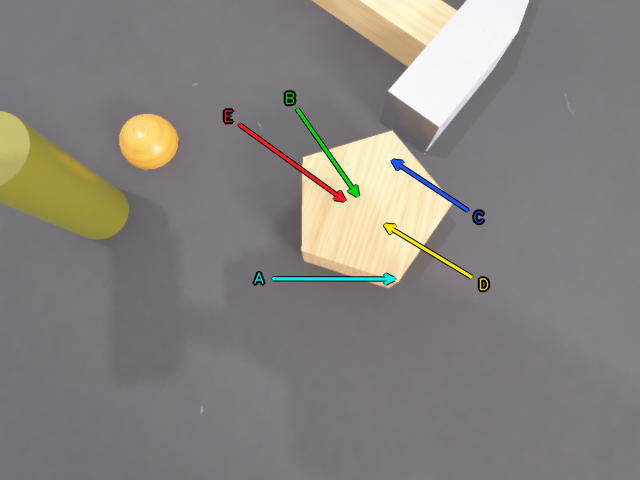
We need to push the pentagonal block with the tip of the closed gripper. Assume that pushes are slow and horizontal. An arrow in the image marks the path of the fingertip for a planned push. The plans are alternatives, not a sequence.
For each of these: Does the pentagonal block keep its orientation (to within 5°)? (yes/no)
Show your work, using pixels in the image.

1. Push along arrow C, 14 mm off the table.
Center of mass: (366, 211)
Path: (467, 210) to (393, 161)
Looking along the push, its line passes 31 mm right of the center of mass.
Pushing on the right turns it counterclockwise.
Answer: no

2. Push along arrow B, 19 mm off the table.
Center of mass: (366, 211)
Path: (297, 109) to (357, 195)
The line of the push goes through the center of mass.
That leaves almost no lever to turn it.
Answer: yes
